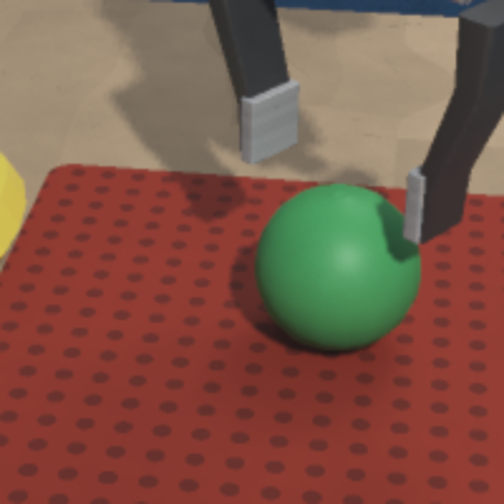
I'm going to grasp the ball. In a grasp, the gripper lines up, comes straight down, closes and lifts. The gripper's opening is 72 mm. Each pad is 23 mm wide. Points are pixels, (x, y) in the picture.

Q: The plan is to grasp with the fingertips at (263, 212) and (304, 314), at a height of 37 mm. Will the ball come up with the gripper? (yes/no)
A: yes
